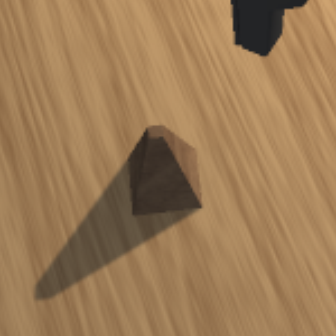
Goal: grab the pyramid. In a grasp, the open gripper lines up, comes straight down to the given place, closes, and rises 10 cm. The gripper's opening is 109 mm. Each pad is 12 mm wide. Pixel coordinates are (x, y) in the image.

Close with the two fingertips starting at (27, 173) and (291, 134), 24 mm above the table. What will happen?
It's held firmly, and lifts cleanly.
